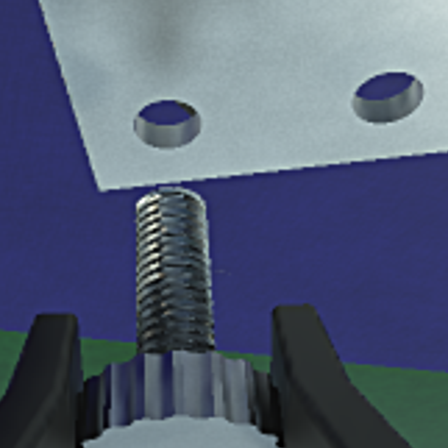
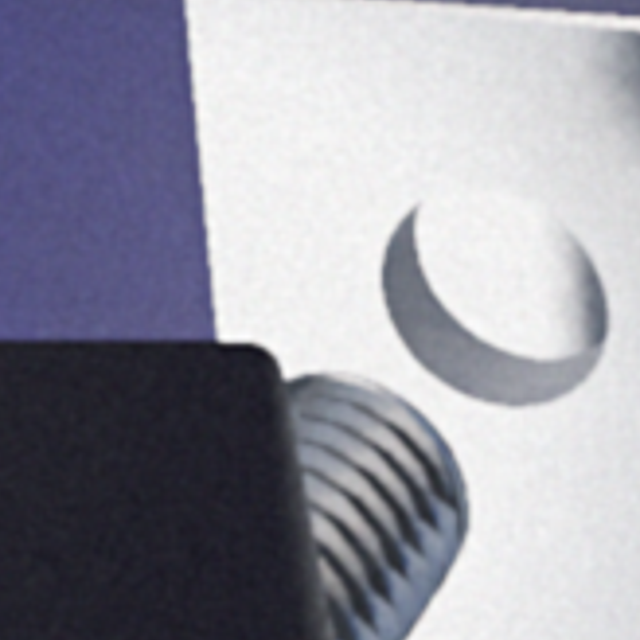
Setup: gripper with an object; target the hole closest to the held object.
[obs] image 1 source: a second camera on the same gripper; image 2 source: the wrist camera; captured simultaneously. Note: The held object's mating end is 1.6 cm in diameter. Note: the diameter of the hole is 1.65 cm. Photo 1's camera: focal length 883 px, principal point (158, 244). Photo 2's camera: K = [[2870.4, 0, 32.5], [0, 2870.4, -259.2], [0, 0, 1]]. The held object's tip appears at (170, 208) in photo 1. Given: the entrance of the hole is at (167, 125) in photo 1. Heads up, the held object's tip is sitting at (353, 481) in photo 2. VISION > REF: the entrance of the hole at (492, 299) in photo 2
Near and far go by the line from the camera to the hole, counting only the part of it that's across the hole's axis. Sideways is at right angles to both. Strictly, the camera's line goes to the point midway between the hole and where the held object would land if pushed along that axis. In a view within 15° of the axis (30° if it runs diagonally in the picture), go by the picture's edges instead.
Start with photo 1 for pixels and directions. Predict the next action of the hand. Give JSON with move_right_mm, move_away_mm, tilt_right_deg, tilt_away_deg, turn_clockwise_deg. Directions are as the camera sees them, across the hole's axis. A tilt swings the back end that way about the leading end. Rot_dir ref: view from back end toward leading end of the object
{"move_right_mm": 0.0, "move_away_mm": -0.1, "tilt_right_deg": 0, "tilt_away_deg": 0, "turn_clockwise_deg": 0}
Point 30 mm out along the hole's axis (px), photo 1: (171, 223)
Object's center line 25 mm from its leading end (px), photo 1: (174, 303)
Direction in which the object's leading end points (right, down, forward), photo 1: [-0.02, -0.80, 0.60]
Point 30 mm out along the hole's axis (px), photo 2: (328, 519)
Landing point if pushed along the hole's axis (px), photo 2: (490, 298)
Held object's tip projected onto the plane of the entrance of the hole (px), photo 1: (167, 125)
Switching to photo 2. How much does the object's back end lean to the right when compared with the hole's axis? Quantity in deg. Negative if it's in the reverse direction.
0
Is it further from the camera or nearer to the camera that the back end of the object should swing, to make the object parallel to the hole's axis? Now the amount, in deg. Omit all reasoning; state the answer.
0°
